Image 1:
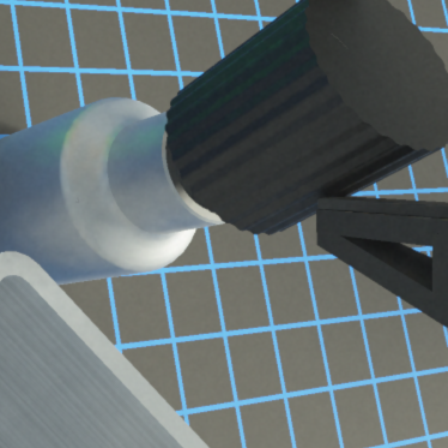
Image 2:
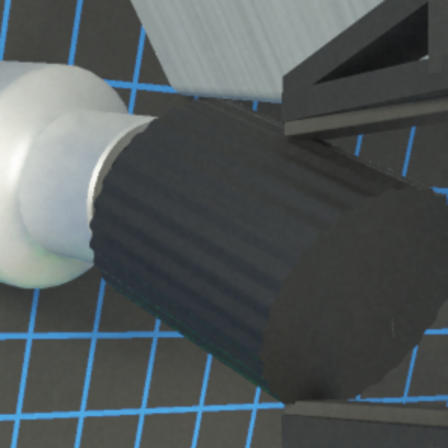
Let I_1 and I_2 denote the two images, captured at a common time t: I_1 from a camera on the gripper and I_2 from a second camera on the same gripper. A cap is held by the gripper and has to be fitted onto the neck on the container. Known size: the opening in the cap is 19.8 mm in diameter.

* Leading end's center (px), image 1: (234, 156)
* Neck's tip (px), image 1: (211, 161)
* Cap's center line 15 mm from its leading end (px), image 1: (315, 105)
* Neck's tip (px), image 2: (150, 196)
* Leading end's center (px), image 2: (178, 200)
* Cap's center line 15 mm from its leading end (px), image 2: (278, 256)
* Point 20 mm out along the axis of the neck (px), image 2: (296, 222)
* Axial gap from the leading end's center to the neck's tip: 4 mm
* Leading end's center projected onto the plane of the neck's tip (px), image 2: (150, 195)
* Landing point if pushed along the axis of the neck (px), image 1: (211, 162)
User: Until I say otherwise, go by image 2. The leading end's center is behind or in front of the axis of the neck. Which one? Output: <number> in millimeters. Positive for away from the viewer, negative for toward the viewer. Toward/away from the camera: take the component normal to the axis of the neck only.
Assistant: 0
